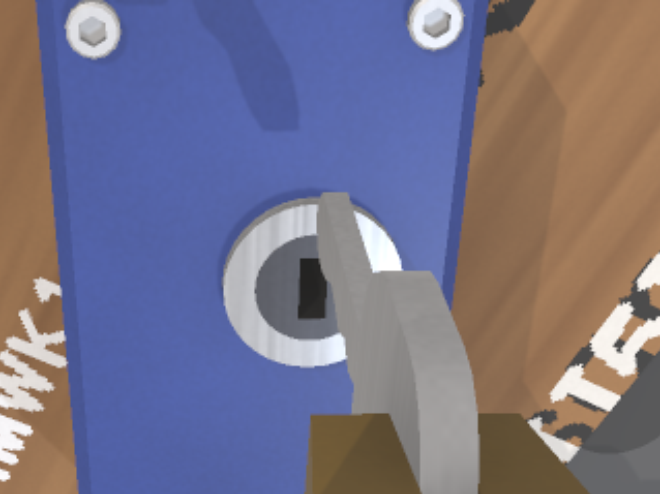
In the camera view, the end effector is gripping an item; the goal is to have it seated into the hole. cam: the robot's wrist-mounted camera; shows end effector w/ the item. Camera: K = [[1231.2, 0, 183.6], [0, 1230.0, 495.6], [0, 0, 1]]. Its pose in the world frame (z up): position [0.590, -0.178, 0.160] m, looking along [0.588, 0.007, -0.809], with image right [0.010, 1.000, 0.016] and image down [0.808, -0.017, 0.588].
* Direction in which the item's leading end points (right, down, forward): [-0.02, -0.59, 0.81]
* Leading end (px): (329, 212)
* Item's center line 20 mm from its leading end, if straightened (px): (355, 308)
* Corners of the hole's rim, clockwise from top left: (300, 258), (328, 257), (325, 318), (297, 319)
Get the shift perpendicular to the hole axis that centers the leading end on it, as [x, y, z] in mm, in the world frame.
[12.1, -0.1, 0.0]
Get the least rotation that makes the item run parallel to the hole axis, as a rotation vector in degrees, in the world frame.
[0, 0, 0]
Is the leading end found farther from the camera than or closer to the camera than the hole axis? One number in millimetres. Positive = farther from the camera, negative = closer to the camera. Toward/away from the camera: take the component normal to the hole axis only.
-12
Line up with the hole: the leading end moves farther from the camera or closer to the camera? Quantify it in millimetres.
12 mm farther
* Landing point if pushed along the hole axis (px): (320, 181)
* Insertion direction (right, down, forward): [-0.02, -0.59, 0.81]
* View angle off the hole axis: 27°
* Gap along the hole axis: 8 mm
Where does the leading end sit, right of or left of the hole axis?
Right
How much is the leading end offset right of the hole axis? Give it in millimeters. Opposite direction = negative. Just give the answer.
+3
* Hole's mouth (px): (312, 288)
